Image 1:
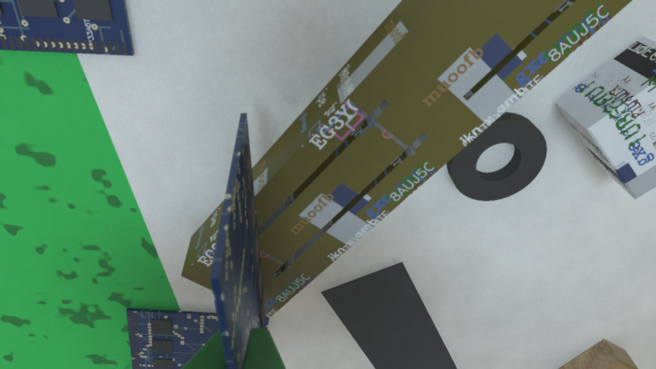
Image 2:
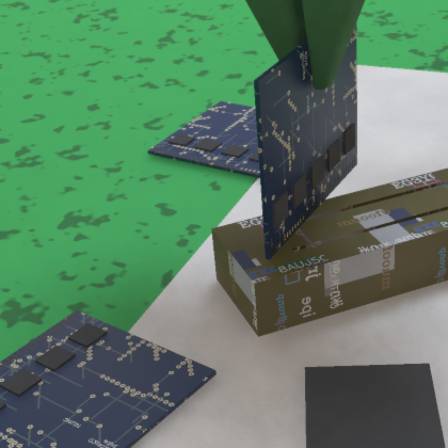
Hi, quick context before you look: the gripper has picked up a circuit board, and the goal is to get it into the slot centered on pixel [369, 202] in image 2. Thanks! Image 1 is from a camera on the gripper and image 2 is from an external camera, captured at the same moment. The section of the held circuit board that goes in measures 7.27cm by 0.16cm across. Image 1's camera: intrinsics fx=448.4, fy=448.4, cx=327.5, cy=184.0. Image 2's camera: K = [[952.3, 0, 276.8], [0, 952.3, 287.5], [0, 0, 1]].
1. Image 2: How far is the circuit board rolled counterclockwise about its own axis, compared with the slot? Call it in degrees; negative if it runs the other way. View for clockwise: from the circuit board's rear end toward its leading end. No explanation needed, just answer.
40

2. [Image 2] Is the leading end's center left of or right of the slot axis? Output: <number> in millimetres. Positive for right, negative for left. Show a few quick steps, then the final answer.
Leading end at (315, 208), slot at (369, 202)
Gap along the axis ≈ 0.2 mm
Pushed straight in, it lands at (315, 208)
Its miss has a component of 54.1 px left
Scale that way ≈ 2.88 px/mm
Offset = 54.1 / 2.88 = 18.8 mm
Answer: -18.8

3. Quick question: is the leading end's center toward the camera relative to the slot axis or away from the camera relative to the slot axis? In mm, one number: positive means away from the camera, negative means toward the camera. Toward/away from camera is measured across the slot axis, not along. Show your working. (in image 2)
Image 2: leading end at (315, 208), slot at (369, 202)
Image 1: leading end at (254, 216), slot at (303, 187)
Let g be the gap along the axis, d the offset away from image 2's camera, and s the offset to the right in image 2
s ≈ -18.8 mm
In image 2 it looks -1.9 mm out along the axis: 0.88 g + 0.48 d + 0.02 s = -1.9
In image 1 it looks 8.6 mm out along the axis: 0.58 g - 0.76 d - 0.31 s = 8.6
Solving: g = 0.2 mm, d = -3.5 mm
Answer: -3.5

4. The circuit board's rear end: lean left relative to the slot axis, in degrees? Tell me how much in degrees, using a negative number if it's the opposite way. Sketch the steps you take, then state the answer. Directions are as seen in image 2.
Leading end at (315, 208)
50 mm back along its center line: (310, 70)
If it were straight, that would be at (310, 70)
The difference has a component of 0.0 px right
At about 3.14 px/mm, that's 0.0 / 3.14 = 0.0 mm
Its rear end leans asin(0.0 / 50) = 0° that way
Answer: 0
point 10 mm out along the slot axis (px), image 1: (304, 207)
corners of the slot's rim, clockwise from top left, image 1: (381, 102), (387, 106), (239, 255), (234, 253)
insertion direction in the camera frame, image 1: [-0.07, -0.57, 0.82]
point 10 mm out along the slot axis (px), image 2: (369, 176)
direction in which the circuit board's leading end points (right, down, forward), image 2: [0.05, 0.83, 0.55]
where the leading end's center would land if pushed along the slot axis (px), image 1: (254, 216)
